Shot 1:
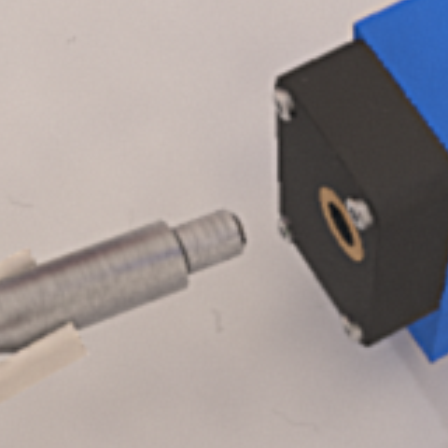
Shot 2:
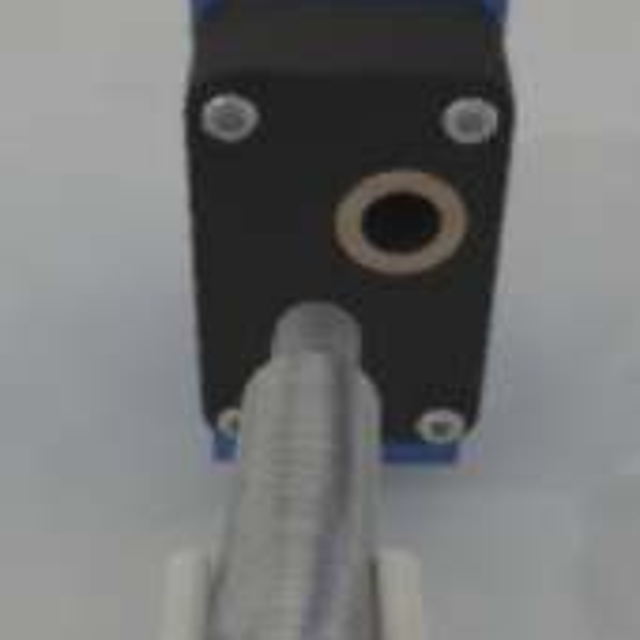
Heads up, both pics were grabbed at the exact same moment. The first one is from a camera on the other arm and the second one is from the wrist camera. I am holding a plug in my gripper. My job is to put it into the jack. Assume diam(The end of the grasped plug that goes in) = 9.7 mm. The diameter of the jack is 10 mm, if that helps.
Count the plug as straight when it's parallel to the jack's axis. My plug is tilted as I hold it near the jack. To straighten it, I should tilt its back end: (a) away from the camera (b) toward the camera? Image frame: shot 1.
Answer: a

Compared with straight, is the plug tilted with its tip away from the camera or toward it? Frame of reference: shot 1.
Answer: It's tilted with its tip away from the camera.

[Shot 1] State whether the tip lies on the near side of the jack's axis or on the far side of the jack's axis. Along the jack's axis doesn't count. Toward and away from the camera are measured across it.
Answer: far side

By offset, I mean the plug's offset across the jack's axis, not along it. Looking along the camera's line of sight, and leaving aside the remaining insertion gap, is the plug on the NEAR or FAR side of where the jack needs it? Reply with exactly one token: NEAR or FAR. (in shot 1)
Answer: FAR

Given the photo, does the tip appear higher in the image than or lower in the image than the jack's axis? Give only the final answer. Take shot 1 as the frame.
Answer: higher

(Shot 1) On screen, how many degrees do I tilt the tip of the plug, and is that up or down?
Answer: 6°, up

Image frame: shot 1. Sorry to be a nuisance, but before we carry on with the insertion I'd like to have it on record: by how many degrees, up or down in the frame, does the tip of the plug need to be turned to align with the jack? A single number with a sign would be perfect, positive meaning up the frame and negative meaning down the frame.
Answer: +6°
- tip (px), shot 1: [238, 229]
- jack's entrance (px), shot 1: [341, 224]
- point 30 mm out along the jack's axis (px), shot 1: [204, 294]
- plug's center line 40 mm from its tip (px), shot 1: [44, 303]
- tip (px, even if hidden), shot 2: [318, 331]
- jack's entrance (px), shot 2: [401, 223]
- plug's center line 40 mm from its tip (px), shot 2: [295, 593]
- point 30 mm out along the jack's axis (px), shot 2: [413, 400]
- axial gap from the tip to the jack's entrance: 17.3 mm
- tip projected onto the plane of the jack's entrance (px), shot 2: [318, 235]
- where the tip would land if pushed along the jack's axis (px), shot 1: [314, 190]
